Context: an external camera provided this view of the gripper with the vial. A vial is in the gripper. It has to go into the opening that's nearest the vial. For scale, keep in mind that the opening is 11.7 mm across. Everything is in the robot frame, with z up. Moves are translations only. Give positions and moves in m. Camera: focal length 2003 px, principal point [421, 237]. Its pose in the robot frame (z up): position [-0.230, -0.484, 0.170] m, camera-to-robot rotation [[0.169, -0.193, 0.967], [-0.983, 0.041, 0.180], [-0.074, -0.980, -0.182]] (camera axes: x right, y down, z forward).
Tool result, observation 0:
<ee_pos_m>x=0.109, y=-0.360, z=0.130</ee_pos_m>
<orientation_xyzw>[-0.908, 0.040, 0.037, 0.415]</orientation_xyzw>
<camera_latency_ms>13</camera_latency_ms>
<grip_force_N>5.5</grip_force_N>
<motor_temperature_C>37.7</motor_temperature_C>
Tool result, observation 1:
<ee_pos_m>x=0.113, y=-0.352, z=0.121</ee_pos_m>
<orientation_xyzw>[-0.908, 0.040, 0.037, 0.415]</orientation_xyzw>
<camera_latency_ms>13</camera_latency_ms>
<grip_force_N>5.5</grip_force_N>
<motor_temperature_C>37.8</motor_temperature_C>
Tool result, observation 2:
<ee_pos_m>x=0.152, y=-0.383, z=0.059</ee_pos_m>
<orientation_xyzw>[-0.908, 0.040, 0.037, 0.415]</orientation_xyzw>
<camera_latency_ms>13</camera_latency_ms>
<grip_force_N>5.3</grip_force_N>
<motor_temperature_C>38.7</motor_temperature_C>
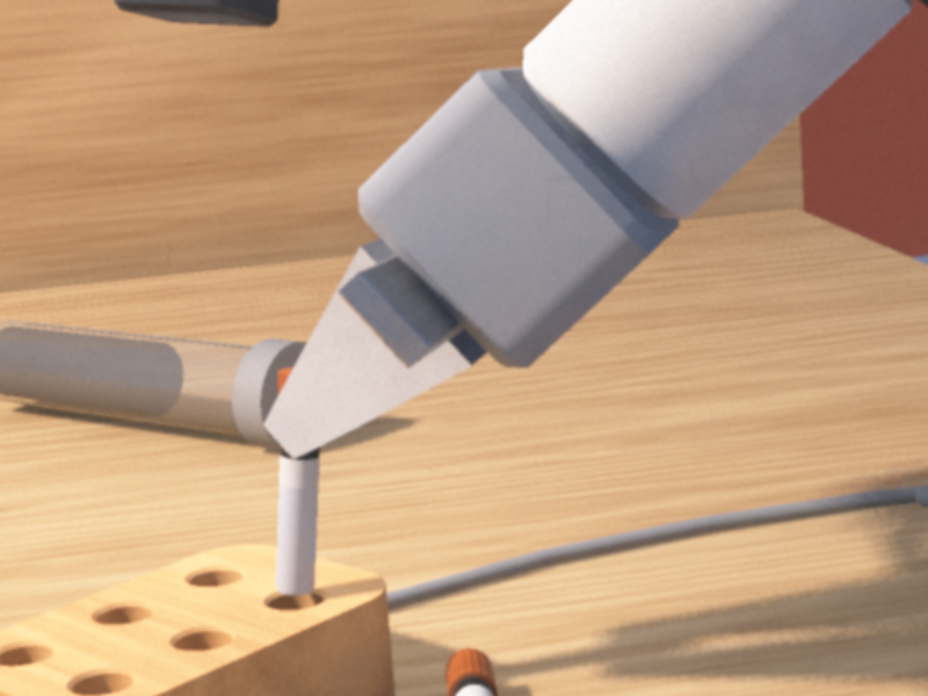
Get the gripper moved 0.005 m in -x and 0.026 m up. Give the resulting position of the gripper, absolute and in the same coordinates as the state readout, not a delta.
x=0.147, y=-0.383, z=0.085

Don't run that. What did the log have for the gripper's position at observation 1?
x=0.113, y=-0.352, z=0.121
